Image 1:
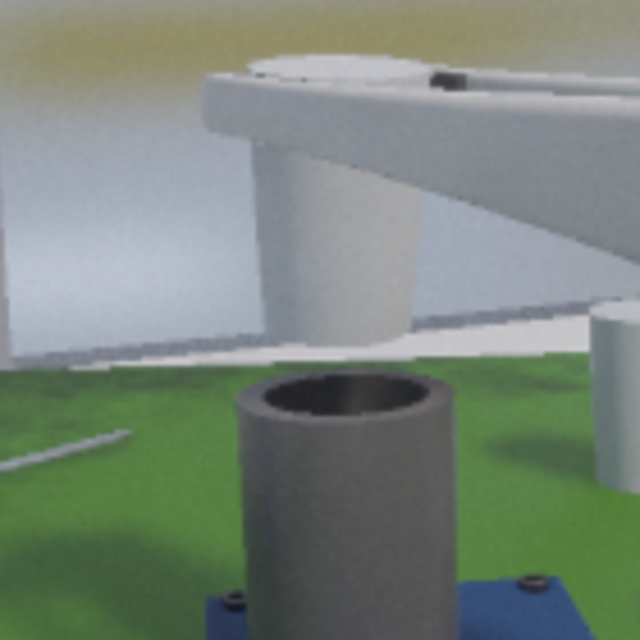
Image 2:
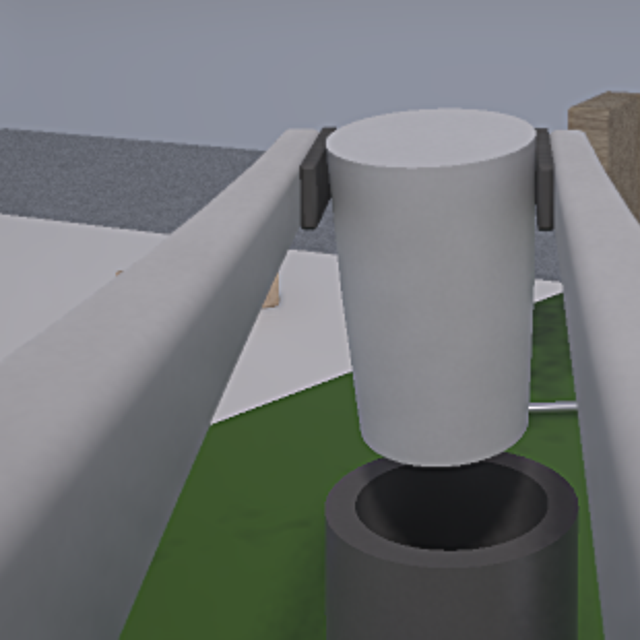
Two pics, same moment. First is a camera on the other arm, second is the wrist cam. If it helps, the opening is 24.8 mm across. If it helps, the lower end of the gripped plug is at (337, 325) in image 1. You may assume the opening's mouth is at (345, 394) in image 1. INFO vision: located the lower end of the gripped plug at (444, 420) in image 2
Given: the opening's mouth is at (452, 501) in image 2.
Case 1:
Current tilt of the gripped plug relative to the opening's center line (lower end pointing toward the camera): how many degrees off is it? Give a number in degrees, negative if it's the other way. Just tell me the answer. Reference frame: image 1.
-6
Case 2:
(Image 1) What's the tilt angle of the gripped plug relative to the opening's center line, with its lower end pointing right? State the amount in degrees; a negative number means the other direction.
-2
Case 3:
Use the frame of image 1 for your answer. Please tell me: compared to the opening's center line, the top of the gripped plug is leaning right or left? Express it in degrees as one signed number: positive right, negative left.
+2
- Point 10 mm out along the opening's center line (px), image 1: (343, 327)
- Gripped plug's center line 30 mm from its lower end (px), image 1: (339, 122)
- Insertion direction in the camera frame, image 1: [0.03, 0.98, 0.17]
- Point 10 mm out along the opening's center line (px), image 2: (452, 425)
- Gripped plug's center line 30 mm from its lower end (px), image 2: (433, 197)
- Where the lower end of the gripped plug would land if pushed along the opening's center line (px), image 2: (444, 500)
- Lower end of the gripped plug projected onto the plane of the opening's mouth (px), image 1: (339, 394)
